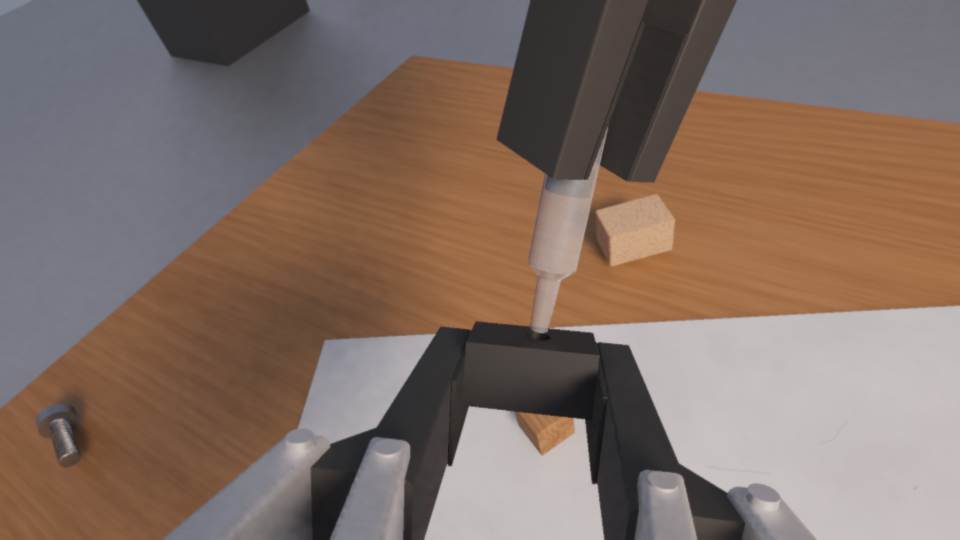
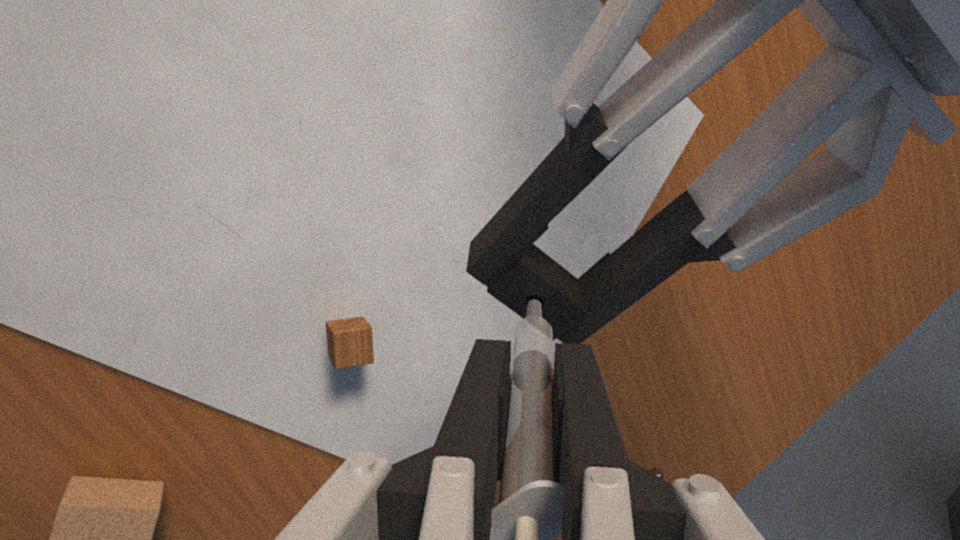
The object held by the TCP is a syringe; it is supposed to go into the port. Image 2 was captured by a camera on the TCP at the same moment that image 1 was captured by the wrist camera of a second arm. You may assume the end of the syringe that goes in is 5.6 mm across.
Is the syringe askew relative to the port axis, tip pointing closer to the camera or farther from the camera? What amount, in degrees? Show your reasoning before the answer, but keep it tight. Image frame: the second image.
If it were straight, the syringe would be seen about 38° from end-on
It's seen about 29° from end-on
Its rear end leans 38 - 29 = 9° closer to the camera, so its tip points farther from the camera
=> farther, 9°
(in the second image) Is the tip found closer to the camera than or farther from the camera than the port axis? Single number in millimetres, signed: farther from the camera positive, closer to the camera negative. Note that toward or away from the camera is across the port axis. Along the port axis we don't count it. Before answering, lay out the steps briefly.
The second image: tip at (534, 305), port at (533, 301)
The first image: tip at (538, 328), port at (538, 336)
Let g be the gap along the axis, d the offset away from the second image's camera, and s the offset to the right in the second image
s ≈ 0.2 mm
In the second image it looks 1.2 mm out along the axis: 0.61 g + 0.79 d = 1.2
In the first image it looks 1.9 mm out along the axis: 0.95 g + 0.23 d - 0.21 s = 1.9
Solving: g = 2.1 mm, d = -0.1 mm
=> -0.1
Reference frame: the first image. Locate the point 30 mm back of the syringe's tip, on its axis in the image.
(562, 213)
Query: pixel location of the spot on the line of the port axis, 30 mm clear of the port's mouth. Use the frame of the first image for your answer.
(548, 218)
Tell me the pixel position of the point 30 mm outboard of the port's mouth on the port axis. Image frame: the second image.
(531, 363)
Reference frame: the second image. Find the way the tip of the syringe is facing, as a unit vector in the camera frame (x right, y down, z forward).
[0.10, -0.43, 0.90]
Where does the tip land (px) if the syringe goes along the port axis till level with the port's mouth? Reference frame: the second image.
(534, 301)
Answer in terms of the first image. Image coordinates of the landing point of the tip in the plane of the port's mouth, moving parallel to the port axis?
(537, 336)
